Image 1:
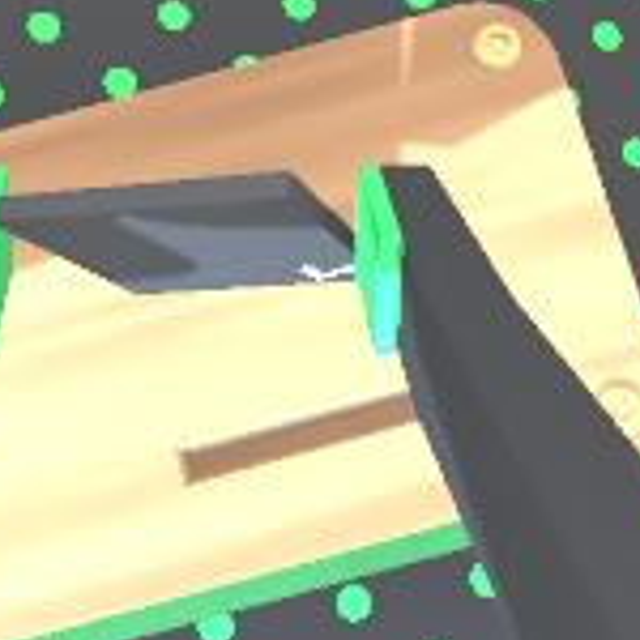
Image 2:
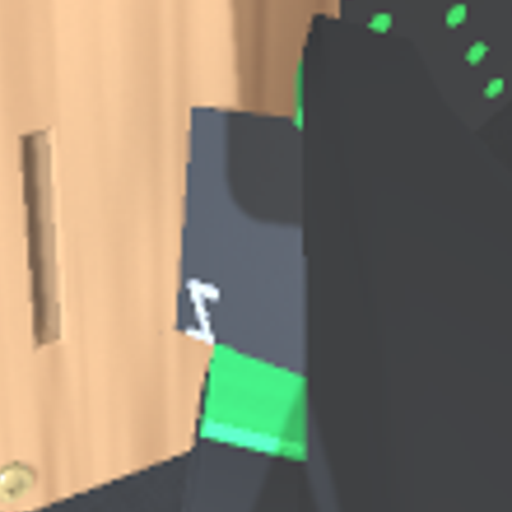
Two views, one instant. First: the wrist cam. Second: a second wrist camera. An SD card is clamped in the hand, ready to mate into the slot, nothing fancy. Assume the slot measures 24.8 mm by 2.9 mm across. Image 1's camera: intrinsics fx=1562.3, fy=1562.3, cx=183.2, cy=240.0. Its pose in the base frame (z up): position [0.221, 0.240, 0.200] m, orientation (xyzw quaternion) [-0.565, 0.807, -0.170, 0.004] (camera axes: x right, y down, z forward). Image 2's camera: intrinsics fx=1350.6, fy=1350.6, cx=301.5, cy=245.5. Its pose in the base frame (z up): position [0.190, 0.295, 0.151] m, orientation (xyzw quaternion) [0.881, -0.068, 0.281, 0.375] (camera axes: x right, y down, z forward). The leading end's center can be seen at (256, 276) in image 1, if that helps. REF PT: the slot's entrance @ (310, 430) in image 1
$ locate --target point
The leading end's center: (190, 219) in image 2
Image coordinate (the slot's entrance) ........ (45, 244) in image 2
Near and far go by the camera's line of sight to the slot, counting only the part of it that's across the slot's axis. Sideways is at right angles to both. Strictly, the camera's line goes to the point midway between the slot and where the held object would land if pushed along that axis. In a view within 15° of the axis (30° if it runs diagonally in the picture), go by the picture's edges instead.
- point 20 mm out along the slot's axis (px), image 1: (314, 405)
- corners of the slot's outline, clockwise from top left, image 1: (180, 450), (432, 380), (441, 410), (188, 479)
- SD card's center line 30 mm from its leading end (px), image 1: (144, 203)
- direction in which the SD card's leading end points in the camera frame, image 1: [0.33, 0.21, 0.92]
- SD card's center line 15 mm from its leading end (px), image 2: (275, 239)
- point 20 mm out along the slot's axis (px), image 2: (139, 332)
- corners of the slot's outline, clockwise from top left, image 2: (24, 138), (51, 132), (63, 341), (39, 349)
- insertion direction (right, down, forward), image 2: [-0.57, -0.41, 0.71]
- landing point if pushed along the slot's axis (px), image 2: (168, 201)
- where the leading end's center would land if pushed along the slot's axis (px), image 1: (256, 286)

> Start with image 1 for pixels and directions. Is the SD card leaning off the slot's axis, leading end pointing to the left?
no

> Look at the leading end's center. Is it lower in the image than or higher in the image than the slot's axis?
higher

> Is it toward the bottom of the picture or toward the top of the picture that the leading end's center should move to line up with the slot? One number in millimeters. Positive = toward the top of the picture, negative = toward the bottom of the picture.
-14

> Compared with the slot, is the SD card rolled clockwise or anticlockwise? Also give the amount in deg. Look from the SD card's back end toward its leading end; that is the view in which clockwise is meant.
clockwise, 15°

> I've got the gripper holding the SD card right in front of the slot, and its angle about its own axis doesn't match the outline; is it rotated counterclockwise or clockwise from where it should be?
It's rotated 15° clockwise from where it should be.

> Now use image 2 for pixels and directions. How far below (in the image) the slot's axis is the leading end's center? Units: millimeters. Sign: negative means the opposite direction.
-12

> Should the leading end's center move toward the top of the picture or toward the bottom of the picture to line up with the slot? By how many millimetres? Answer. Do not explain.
down, 12 mm
